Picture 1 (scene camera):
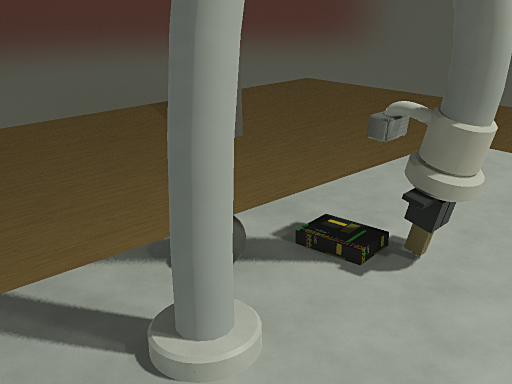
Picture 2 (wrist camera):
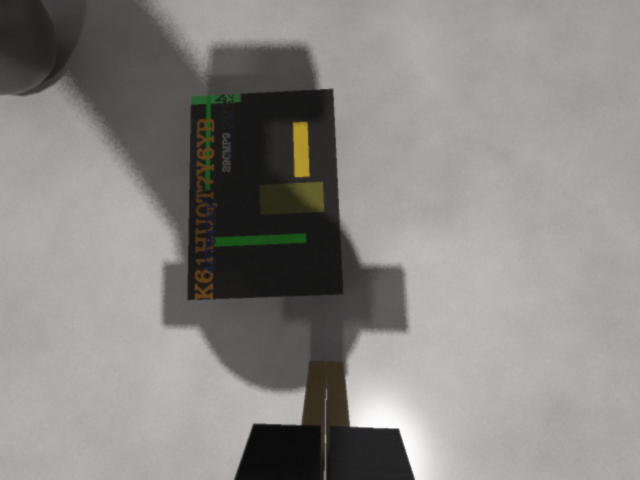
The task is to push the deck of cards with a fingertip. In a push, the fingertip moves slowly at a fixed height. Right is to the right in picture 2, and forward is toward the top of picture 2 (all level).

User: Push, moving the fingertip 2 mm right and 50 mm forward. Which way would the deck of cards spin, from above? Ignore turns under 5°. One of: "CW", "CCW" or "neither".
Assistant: CCW

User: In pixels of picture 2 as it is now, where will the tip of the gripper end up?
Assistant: [331, 253]

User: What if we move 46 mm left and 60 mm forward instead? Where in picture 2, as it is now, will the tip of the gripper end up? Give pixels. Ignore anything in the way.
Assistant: [215, 231]

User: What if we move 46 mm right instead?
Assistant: [446, 383]
